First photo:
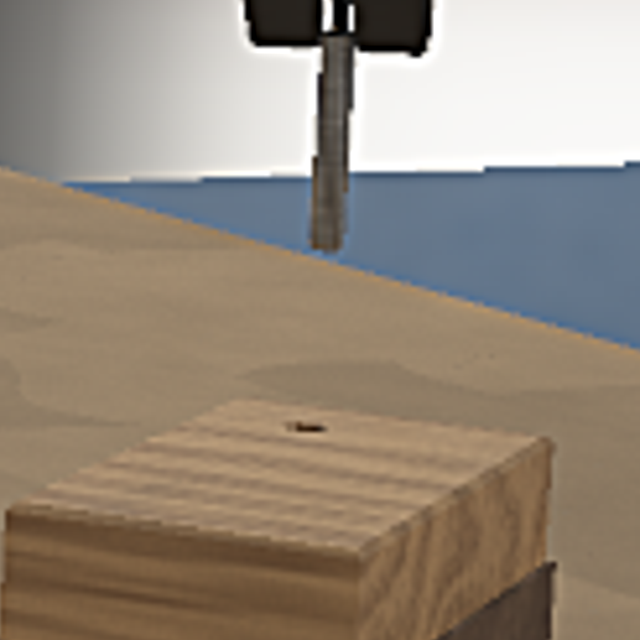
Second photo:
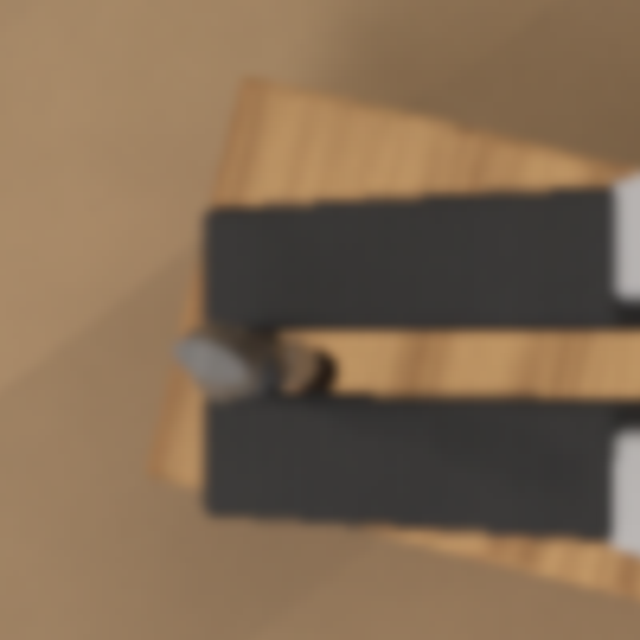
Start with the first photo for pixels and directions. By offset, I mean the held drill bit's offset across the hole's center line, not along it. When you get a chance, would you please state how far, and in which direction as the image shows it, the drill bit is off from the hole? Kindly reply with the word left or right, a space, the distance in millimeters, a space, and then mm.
right 1 mm
